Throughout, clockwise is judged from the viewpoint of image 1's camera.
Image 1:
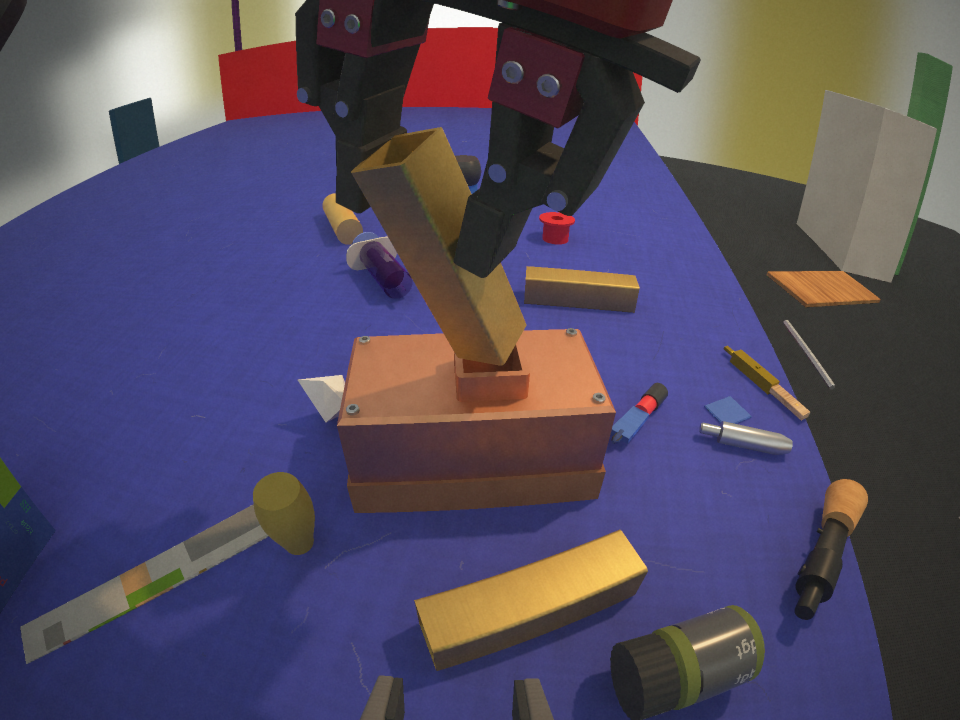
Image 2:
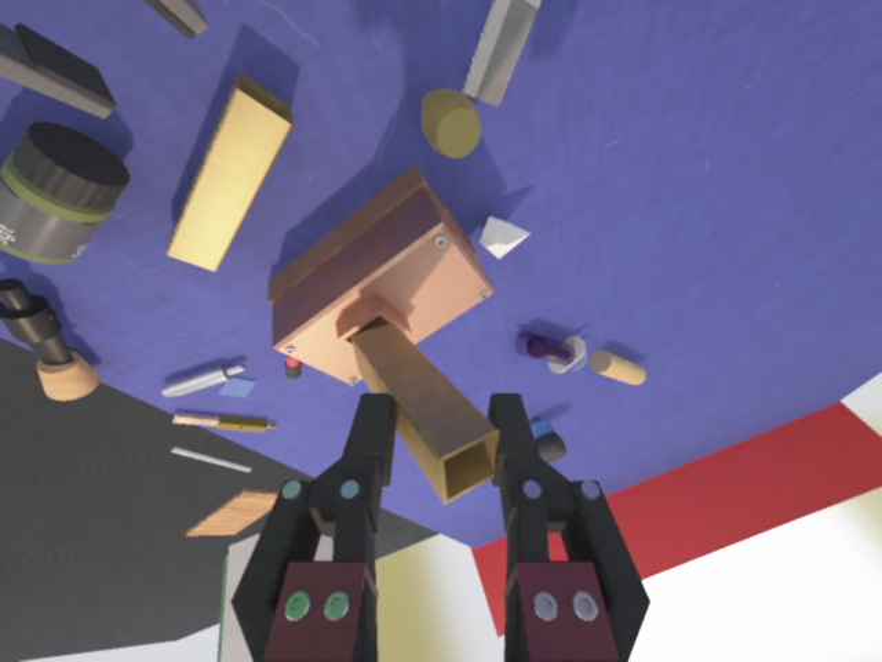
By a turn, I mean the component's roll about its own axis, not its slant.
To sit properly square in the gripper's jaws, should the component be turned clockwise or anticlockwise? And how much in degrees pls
Clockwise, 4.6 degrees
